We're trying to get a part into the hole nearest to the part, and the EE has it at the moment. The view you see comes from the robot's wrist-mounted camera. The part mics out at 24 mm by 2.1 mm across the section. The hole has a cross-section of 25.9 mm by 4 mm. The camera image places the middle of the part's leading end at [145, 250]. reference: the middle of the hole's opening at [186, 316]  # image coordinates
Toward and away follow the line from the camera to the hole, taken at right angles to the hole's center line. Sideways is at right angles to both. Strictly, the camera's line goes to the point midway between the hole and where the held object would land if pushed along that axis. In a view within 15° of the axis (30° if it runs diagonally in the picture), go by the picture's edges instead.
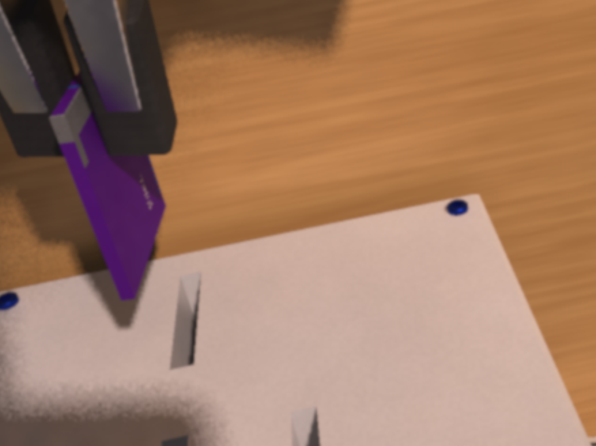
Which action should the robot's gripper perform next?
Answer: Roll the part 6.9° counterclockwise, as seen from its back end. Move the part 2.8 mm right and 4.1 mm to the far side. Then push it straight in.
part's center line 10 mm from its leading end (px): [127, 200]
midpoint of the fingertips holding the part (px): [99, 138]
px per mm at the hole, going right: 6.0
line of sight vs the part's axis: 56.5°
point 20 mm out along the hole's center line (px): [155, 223]
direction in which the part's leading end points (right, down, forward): [0.12, 0.85, 0.51]
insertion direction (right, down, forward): [0.13, 0.87, 0.48]
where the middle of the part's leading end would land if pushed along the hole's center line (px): [175, 336]
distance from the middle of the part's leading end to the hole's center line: 5.0 mm
